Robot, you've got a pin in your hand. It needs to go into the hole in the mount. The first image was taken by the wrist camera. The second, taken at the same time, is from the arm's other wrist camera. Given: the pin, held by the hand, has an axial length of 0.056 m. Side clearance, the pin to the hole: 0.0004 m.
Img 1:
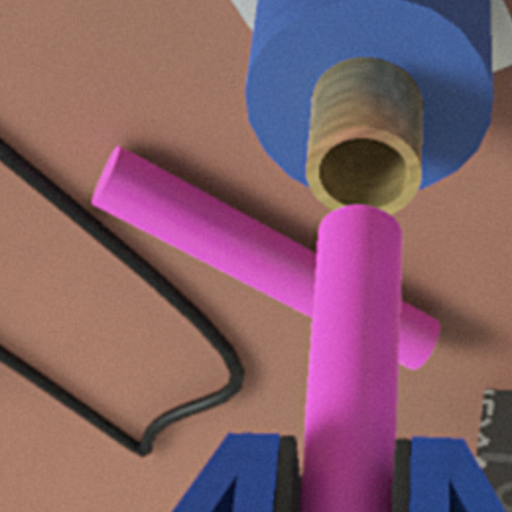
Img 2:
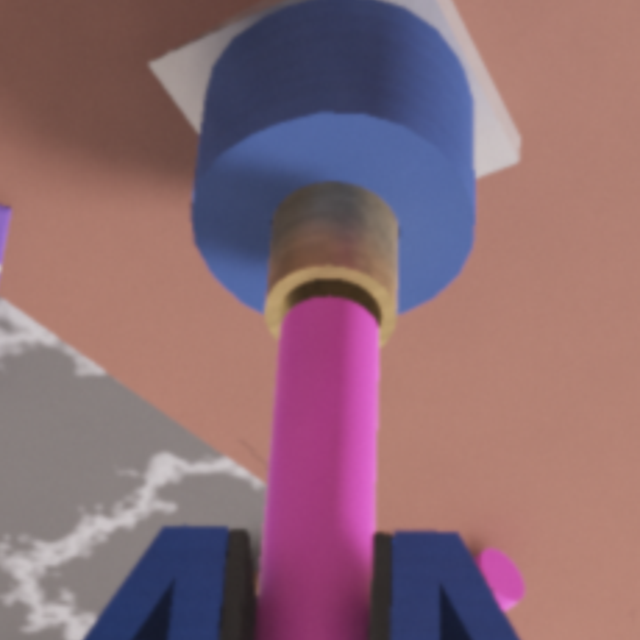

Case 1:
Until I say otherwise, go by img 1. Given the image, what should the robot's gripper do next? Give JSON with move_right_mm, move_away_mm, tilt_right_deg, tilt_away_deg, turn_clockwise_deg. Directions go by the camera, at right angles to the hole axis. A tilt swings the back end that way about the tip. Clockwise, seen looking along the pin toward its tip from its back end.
{"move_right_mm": -0.1, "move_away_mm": -3.3, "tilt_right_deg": 0, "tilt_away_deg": -4, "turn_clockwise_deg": 0}
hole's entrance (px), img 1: (363, 174)
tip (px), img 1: (360, 234)
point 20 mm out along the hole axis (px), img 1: (356, 314)
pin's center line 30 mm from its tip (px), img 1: (348, 474)
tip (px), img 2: (329, 335)
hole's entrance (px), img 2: (330, 316)
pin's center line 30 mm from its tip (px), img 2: (314, 598)
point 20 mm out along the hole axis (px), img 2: (321, 483)
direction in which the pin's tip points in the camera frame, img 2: [0.03, -0.83, 0.55]
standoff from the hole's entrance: 6 mm
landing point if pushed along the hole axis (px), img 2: (331, 290)
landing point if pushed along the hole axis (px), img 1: (362, 198)
